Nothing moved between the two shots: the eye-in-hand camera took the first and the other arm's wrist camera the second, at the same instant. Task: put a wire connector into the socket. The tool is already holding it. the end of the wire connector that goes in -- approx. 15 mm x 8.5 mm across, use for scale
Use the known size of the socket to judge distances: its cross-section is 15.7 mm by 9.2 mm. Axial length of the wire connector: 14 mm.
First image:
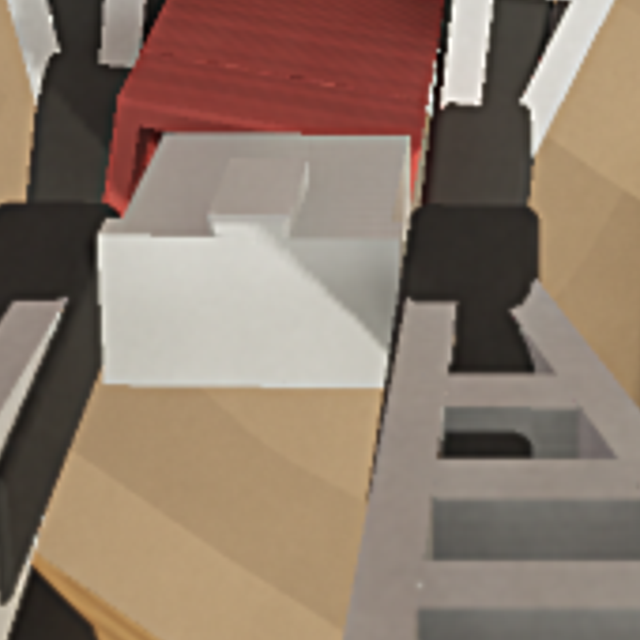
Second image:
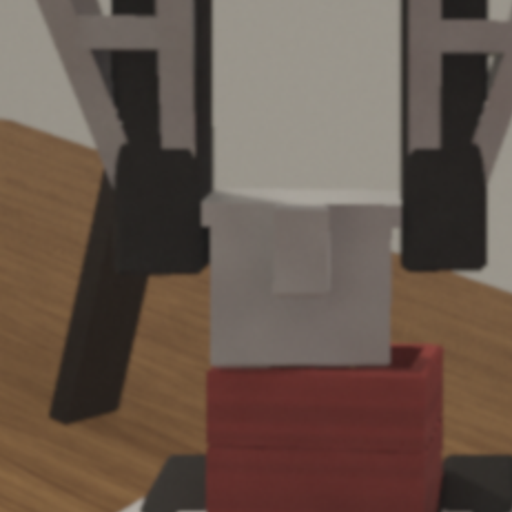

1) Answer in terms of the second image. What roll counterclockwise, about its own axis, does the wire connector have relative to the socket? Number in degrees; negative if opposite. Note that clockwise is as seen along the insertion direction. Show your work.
Across its leading end, its midline runs from (217, 353) to (389, 353)
Matched to the socket, that would run from (221, 349) to (387, 357)
So it's rolled about 10° counterclockwise
Answer: 10
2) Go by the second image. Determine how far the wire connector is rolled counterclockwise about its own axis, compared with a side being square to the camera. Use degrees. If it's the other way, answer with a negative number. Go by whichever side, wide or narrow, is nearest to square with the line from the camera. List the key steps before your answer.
Across its leading end, its midline runs from (217, 353) to (389, 353)
Square to the camera, that would run from (217, 355) to (389, 351)
So it's rolled about 4° clockwise
Answer: -4
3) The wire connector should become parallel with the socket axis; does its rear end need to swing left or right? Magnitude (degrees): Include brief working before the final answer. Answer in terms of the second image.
Leading end at (304, 353)
10 mm back along its center line: (305, 242)
If it were straight, that would be at (304, 241)
The difference has a component of 0.5 px right
At about 11.53 px/mm, that's 0.5 / 11.53 = 0.0 mm
Its rear end leans asin(0.0 / 10) = 0° that way
Answer: 0°
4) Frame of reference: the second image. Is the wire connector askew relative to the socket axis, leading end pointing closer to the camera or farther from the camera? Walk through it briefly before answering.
If it were straight, the wire connector would be seen about 78° from end-on
It's seen about 75° from end-on
Its rear end leans 78 - 75 = 3° closer to the camera, so its leading end points farther from the camera
Answer: farther
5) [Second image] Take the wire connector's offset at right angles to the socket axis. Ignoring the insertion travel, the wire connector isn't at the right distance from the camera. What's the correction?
Move it farther from the camera.
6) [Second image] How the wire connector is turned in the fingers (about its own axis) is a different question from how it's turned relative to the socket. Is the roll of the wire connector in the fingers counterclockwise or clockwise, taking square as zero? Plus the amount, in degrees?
0°
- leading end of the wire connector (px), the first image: (289, 196)
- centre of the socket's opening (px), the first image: (254, 214)
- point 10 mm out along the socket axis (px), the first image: (226, 303)
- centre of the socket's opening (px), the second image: (331, 354)
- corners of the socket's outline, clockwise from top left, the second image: (229, 363), (260, 341), (425, 346), (409, 369)
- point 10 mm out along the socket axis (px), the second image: (332, 244)
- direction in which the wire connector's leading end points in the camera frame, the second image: [-0.03, 0.99, 0.10]
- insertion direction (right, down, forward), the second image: [-0.01, 1.00, 0.05]
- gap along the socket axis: 0.5 mm
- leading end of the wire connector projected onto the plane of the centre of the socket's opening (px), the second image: (304, 358)
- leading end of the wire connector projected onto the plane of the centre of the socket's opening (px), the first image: (290, 192)
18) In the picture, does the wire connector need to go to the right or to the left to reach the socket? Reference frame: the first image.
It needs to go to the left.
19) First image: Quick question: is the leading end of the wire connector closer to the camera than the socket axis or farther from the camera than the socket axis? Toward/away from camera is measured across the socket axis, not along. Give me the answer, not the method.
closer
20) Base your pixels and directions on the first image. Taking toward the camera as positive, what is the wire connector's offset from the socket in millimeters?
2.1 mm
